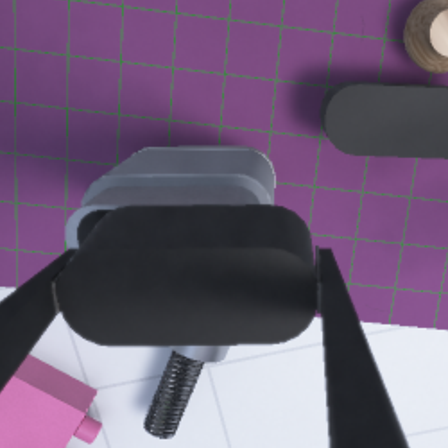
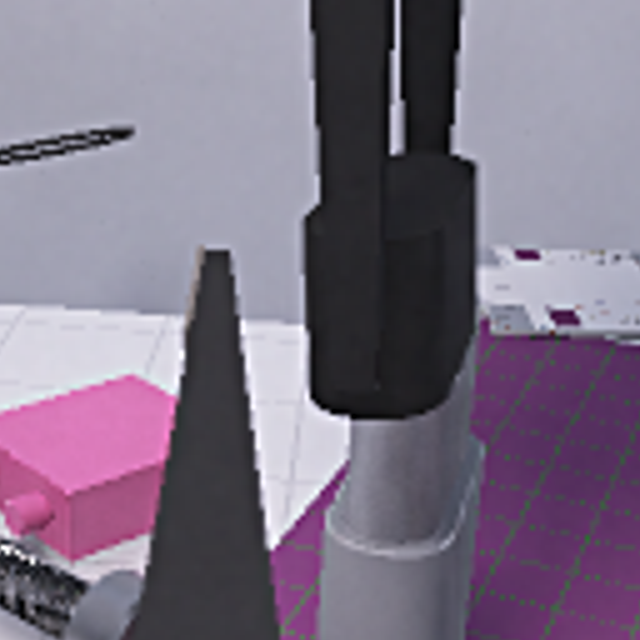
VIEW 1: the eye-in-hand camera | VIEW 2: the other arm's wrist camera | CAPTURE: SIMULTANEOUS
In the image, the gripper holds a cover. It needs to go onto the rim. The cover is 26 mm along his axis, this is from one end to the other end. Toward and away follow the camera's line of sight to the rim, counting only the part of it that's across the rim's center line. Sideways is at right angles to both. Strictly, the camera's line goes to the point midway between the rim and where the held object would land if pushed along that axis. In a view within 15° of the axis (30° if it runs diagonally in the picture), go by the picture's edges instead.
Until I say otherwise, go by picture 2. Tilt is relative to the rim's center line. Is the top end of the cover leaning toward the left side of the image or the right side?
Left side

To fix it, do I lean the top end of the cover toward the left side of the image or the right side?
Right side

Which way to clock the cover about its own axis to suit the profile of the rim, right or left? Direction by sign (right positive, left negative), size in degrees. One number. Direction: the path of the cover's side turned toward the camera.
0

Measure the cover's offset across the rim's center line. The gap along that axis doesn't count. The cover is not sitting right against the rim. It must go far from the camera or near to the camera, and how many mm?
Far from the camera, by 8.5 mm.

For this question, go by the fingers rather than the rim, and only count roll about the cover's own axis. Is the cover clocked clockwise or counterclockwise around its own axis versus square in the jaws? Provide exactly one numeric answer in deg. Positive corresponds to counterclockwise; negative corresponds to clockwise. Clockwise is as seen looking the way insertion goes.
0
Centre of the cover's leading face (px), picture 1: (203, 247)
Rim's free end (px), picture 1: (162, 237)
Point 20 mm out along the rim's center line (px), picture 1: (145, 264)
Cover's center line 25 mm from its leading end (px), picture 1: (189, 297)
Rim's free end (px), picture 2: (419, 351)
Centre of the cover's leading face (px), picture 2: (398, 357)
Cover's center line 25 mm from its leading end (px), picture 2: (394, 196)
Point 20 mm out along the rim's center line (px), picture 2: (430, 229)
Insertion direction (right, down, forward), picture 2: [-0.05, 0.93, 0.36]
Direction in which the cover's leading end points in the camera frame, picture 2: [0.04, 0.94, 0.33]
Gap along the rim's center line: 0.0022 m
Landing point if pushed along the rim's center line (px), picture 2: (397, 371)
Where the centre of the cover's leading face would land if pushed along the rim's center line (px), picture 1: (204, 245)
